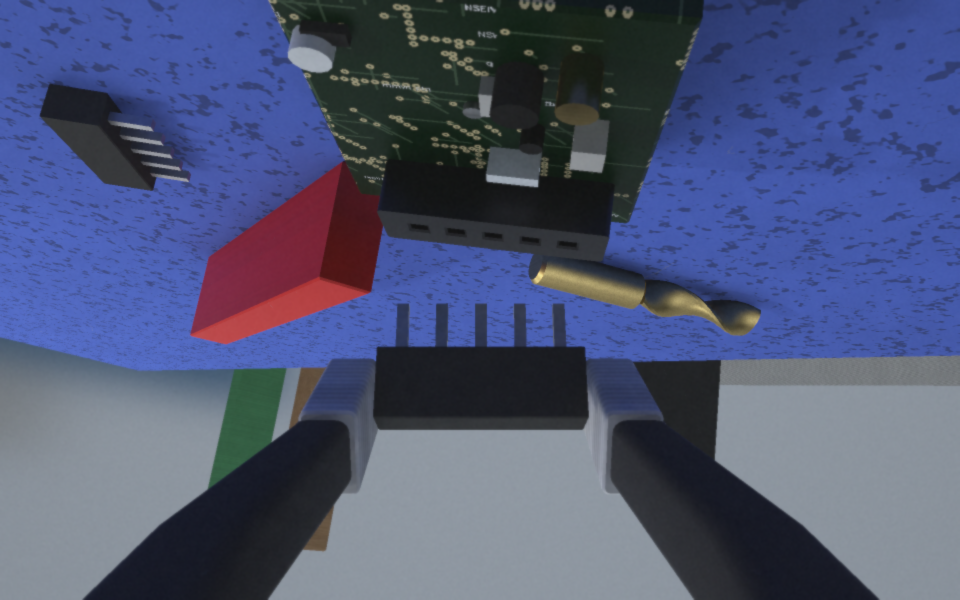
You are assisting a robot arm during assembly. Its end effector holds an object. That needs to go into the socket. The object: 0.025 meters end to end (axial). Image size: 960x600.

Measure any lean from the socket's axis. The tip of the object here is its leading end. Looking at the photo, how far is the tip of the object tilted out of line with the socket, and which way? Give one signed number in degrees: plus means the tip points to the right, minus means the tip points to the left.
-8°
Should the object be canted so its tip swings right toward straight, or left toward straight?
Right
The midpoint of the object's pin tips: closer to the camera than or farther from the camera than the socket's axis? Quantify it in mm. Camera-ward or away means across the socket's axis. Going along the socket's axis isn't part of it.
closer, 0.5 mm
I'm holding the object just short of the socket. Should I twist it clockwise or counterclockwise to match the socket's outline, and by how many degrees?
Counterclockwise, 2 degrees.
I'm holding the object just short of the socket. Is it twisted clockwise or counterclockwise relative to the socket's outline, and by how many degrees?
Clockwise, 2 degrees.
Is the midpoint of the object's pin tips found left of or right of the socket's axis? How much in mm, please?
left, 0.4 mm
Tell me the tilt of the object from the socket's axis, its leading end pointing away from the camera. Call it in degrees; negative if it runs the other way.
9
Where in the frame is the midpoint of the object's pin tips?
x=480, y=305
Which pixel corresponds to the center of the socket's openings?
x=492, y=236
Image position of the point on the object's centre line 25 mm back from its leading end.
x=480, y=423
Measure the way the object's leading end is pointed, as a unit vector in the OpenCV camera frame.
[0.00, -0.92, 0.40]
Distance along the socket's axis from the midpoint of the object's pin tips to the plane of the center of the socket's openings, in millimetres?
15.5 mm
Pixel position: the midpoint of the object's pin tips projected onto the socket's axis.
x=482, y=306
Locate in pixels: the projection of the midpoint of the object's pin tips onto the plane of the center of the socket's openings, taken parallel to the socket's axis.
x=491, y=235
